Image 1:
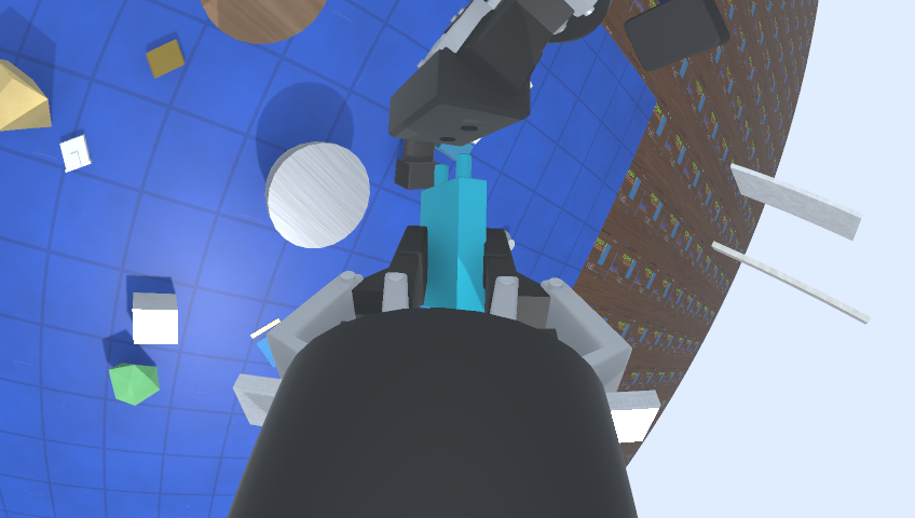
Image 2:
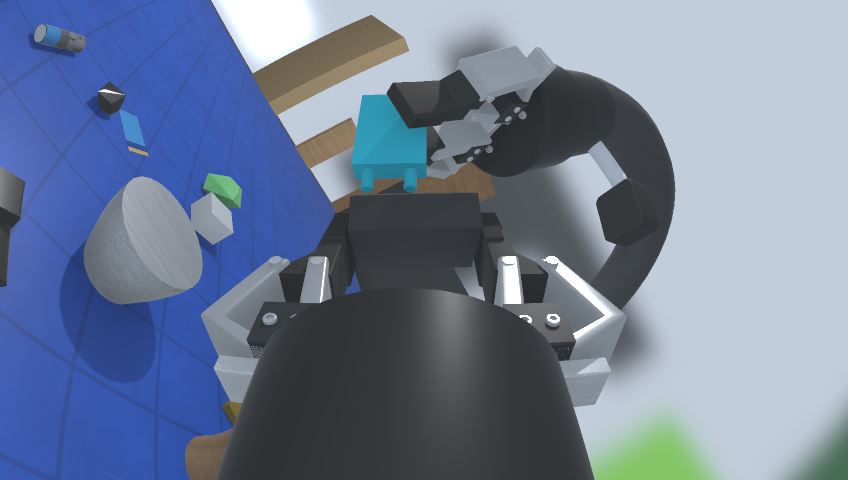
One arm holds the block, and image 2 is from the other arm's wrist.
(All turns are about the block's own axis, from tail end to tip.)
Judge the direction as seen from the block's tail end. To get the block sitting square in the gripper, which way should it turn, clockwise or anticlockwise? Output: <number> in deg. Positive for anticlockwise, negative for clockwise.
29
